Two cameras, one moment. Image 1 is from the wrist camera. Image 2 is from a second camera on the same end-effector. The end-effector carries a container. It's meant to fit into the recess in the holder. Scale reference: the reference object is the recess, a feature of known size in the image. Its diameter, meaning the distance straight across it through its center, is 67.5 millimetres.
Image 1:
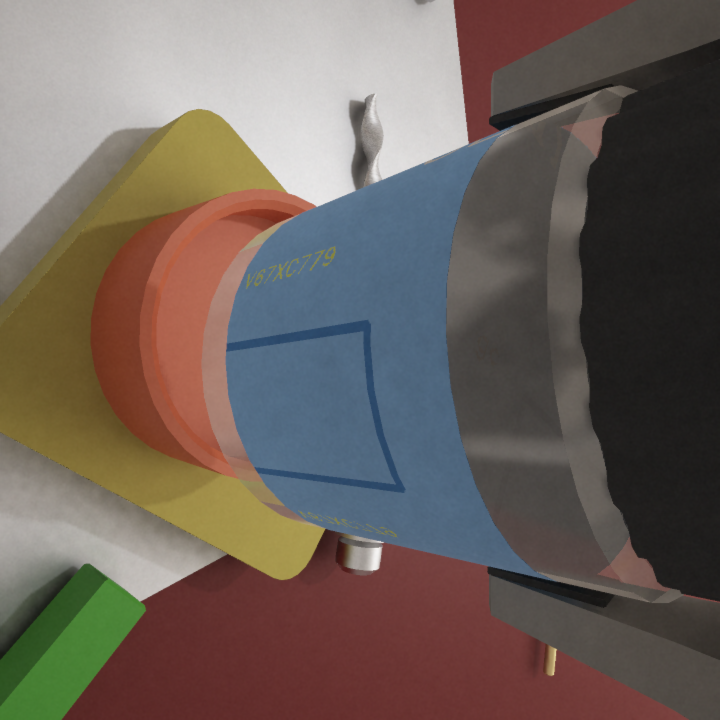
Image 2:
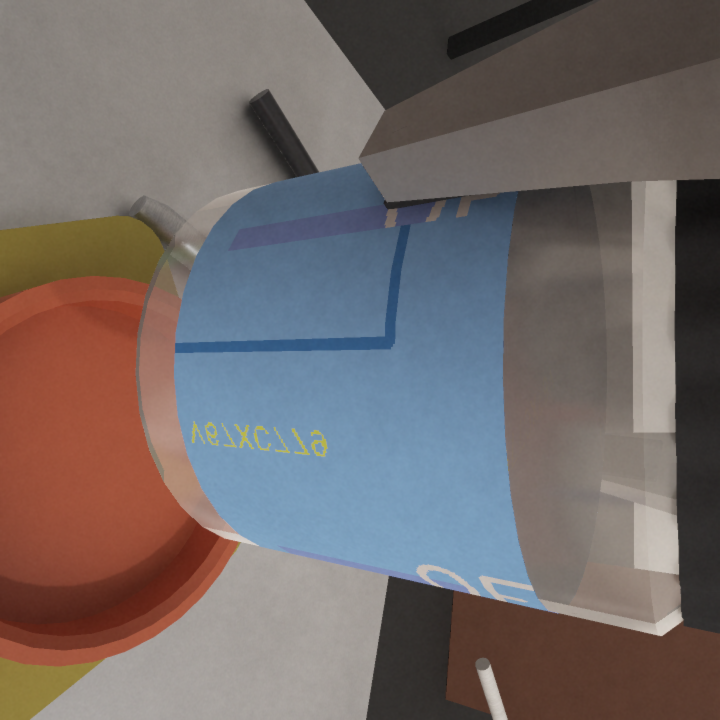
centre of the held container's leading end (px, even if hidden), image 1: [334, 369]
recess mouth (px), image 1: [282, 336]
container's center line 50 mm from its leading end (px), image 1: [587, 347]
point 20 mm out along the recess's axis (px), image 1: [331, 336]
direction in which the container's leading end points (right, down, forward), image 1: [-0.70, 0.07, 0.71]
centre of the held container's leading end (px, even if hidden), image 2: [274, 365]
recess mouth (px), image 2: [124, 461]
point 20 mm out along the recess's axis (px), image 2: [184, 466]
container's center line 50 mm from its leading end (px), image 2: [579, 365]
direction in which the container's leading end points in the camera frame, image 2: [-0.85, 0.01, 0.52]
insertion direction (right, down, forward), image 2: [-0.81, 0.06, 0.59]
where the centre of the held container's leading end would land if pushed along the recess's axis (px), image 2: [141, 375]
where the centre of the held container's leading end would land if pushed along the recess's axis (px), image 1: [225, 362]
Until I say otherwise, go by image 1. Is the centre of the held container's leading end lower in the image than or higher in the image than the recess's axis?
lower
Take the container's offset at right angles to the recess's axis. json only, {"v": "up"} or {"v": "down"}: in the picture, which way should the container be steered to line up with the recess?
{"v": "up"}
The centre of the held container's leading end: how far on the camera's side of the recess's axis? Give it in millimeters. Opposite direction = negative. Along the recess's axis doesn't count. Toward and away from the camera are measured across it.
17
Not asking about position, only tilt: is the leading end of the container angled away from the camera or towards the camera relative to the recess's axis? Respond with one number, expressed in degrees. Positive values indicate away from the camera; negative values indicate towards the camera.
0
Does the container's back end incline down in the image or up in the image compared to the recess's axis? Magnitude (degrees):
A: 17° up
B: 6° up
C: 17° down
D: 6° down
B
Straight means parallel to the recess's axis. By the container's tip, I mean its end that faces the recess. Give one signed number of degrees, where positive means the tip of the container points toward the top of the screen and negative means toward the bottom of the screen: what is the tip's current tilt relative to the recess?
-6
